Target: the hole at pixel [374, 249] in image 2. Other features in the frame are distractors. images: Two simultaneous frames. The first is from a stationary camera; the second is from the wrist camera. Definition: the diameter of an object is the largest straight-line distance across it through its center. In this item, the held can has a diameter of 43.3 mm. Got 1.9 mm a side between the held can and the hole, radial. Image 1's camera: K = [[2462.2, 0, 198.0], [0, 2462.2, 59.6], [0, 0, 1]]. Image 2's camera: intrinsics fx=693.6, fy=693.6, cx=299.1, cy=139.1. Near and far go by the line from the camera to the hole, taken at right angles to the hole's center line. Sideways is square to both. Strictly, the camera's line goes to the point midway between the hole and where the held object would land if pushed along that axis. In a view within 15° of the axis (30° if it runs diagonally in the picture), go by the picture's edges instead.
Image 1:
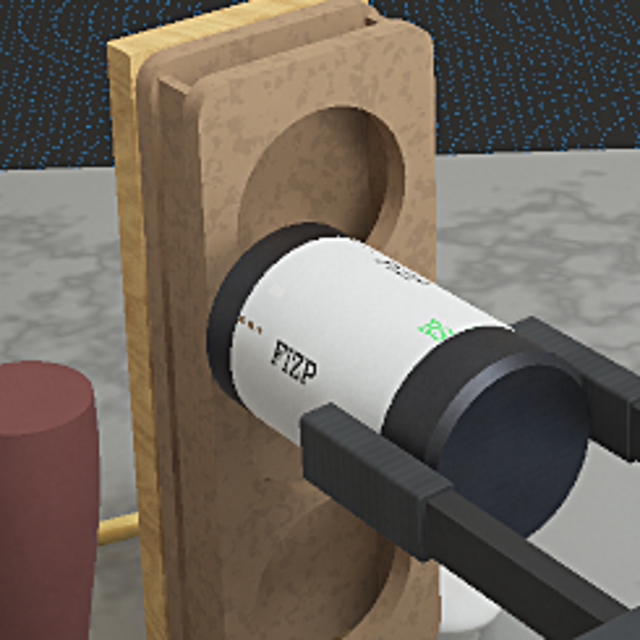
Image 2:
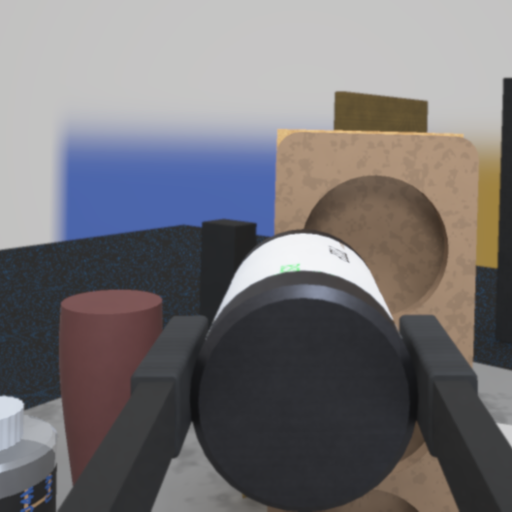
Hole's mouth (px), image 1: [323, 205]
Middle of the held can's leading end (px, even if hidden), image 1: [283, 312]
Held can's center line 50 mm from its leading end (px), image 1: [427, 404]
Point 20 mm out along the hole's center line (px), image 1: [377, 236]
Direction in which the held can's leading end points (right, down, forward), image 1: [-0.56, -0.29, 0.78]
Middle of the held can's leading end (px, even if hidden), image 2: [303, 300]
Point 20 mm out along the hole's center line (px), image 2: [381, 261]
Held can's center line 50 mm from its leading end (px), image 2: [303, 356]
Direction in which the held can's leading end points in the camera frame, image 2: [0.00, -0.02, 1.00]
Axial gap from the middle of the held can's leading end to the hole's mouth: 1.50 cm
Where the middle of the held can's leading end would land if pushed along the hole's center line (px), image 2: [303, 289]
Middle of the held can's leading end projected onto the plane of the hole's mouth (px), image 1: [244, 287]
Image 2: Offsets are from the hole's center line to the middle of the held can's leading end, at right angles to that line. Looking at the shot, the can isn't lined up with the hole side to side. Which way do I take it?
Right
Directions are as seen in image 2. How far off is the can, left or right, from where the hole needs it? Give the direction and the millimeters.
22.6 mm left
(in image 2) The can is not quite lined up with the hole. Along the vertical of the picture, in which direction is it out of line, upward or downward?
Downward
